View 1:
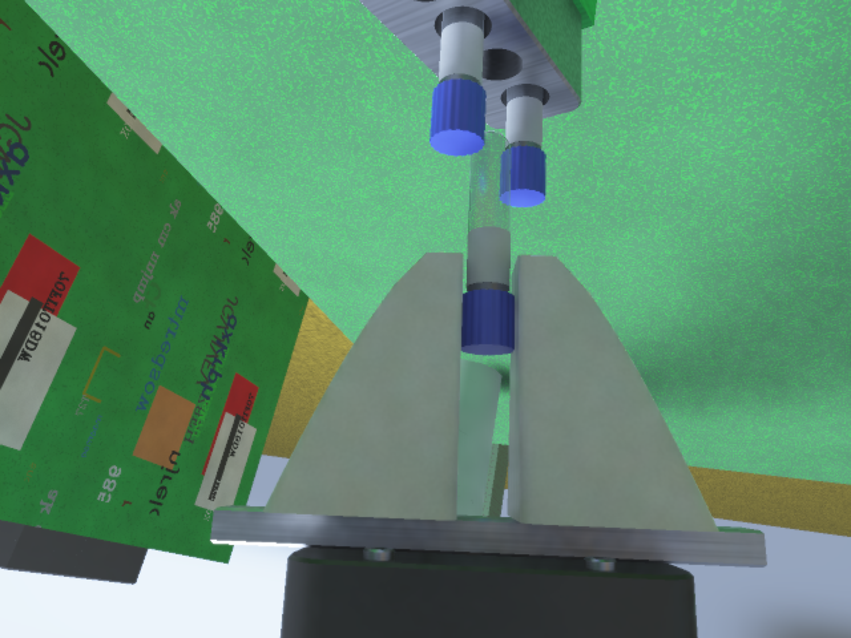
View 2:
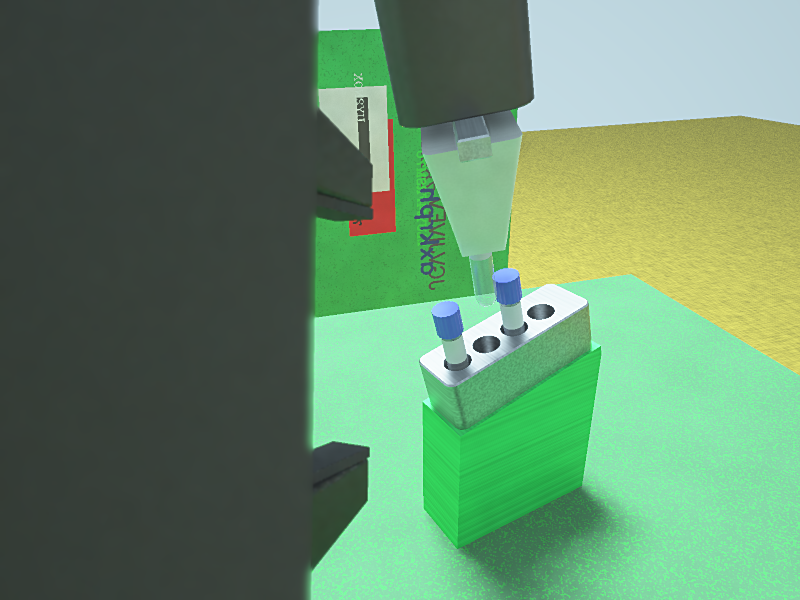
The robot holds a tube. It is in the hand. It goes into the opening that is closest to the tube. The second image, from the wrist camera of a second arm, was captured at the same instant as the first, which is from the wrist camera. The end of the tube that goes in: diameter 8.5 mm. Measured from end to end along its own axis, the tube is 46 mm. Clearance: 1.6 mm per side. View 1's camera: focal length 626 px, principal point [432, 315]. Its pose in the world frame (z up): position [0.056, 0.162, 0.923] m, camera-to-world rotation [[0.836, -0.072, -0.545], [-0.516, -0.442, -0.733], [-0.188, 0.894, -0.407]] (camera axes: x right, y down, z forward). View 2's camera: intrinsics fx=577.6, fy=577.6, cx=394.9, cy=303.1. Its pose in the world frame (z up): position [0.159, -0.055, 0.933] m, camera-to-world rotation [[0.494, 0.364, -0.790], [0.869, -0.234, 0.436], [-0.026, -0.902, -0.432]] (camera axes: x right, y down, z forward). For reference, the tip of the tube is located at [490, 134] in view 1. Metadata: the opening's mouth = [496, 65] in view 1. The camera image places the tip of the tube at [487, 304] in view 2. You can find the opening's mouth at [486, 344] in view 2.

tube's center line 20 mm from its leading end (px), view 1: [489, 222]
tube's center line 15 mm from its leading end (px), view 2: [482, 272]

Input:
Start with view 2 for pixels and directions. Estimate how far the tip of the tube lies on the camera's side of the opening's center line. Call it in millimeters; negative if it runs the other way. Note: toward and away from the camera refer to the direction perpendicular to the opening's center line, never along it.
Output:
-0.8

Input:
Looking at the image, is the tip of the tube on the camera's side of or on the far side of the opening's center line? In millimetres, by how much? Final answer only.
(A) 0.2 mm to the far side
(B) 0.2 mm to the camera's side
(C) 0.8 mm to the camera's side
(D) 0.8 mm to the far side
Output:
D
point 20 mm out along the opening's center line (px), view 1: [493, 147]
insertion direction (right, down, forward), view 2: [0.24, 0.82, 0.53]

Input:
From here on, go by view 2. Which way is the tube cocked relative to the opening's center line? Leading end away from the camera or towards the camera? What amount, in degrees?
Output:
1 degree away

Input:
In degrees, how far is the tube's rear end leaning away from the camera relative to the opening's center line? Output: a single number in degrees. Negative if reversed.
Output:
-1
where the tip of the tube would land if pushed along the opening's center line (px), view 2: [494, 341]

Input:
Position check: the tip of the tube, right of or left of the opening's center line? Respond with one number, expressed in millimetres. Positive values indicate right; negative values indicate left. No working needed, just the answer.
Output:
3.4
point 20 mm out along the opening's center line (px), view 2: [478, 304]
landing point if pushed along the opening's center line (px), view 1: [494, 55]
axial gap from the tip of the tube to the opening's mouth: 18.7 mm
